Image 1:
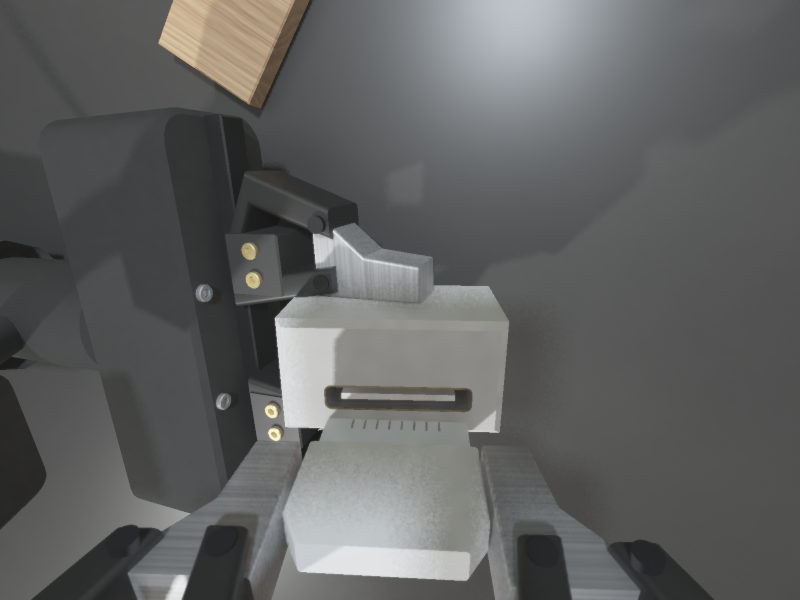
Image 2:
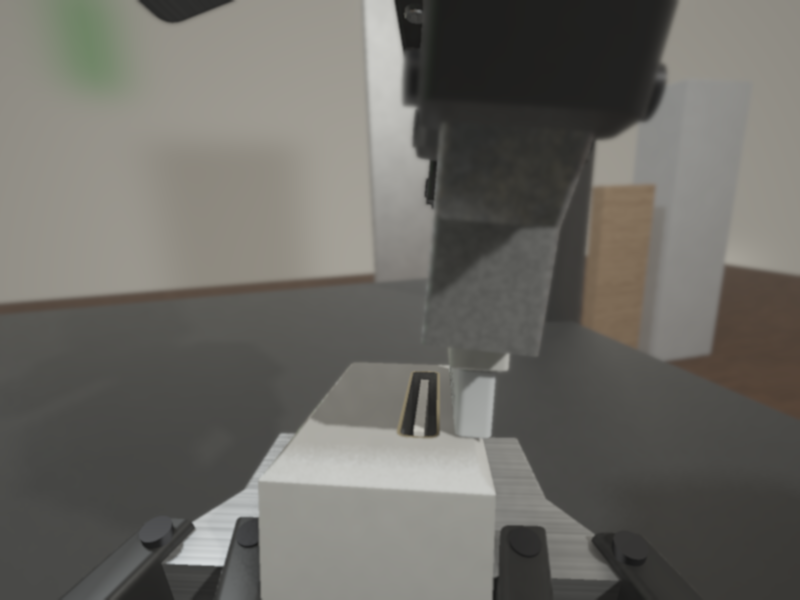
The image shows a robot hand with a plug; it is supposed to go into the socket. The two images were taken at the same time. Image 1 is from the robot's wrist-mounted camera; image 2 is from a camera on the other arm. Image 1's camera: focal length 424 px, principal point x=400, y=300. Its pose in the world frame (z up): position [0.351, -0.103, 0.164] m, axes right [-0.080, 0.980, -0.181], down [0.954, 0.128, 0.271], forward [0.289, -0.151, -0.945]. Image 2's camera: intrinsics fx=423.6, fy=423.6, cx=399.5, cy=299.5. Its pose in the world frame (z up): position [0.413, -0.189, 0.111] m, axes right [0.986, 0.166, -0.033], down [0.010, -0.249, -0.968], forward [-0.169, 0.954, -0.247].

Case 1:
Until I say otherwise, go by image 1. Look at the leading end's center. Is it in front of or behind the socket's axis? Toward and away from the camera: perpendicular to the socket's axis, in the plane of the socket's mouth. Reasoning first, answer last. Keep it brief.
Image 1: leading end at x=396, y=428, socket at x=397, y=398
Image 2: leading end at x=465, y=396, socket at x=422, y=397
Let g be the gap along the axis, d the offset away from image 1's camera, and s the offset to the right in image 1
s ≈ 0.3 mm
In image 1 it looks 7.3 mm out along the axis: 0.51 g + 0.86 d = 7.3
In image 2 it looks 0.4 mm out along the axis: 0.94 g - 0.03 d + 0.33 s = 0.4
Solving: g = 0.6 mm, d = 8.1 mm
Answer: Behind
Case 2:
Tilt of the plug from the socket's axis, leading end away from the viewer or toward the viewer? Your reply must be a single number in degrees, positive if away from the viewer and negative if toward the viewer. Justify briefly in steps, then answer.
If it were straight, the plug would be seen about 35° from end-on
It's seen about 37° from end-on
Its rear end leans 37 - 35 = 2° away from the viewer, so its leading end points toward the viewer
Answer: -2
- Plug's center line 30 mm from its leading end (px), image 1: x=384, y=532
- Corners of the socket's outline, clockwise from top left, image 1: x=325, y=386, x=470, y=390, x=469, y=410, x=326, y=407
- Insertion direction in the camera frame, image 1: [0.04, -0.30, 0.95]
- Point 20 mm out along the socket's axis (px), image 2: x=424, y=292
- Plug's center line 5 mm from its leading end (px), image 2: x=467, y=370
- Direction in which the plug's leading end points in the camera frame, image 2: [-0.04, 0.99, 0.14]
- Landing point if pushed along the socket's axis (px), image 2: x=465, y=399
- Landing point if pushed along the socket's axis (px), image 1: x=396, y=427
